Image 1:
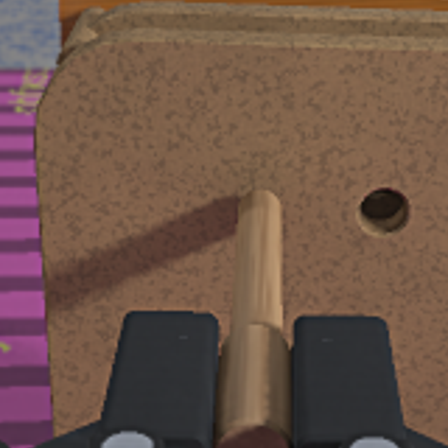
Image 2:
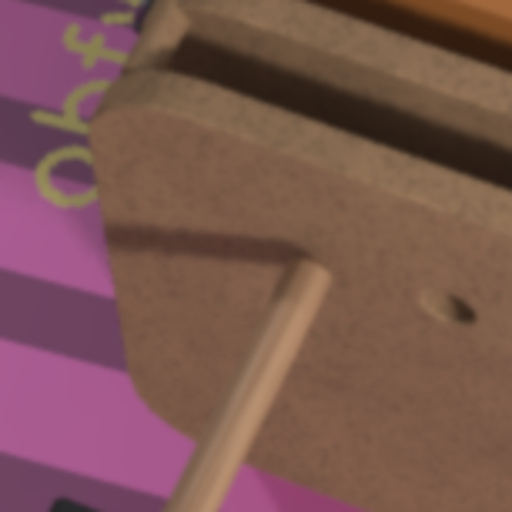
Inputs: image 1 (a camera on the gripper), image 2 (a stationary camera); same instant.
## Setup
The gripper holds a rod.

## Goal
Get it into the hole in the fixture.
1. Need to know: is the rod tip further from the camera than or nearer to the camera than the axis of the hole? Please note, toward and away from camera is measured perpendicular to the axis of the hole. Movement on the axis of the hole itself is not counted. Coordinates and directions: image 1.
Nearer

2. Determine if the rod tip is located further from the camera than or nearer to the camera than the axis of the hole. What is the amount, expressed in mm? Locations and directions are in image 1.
Nearer, 3 mm
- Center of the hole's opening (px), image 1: [383, 212]
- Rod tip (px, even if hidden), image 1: [259, 206]
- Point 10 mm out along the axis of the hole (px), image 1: [388, 240]
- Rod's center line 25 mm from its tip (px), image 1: [257, 282]
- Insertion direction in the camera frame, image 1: [-0.02, -0.46, 0.89]
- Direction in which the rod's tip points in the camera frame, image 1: [-0.02, -0.46, 0.89]
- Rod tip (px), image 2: [312, 266]
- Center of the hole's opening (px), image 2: [447, 308]
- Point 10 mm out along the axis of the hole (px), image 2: [417, 371]
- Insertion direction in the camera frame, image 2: [0.39, -0.78, 0.49]
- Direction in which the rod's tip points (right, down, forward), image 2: [0.39, -0.78, 0.49]
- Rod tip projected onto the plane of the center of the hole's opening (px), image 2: [318, 256]
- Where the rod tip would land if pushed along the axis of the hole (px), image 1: [260, 202]
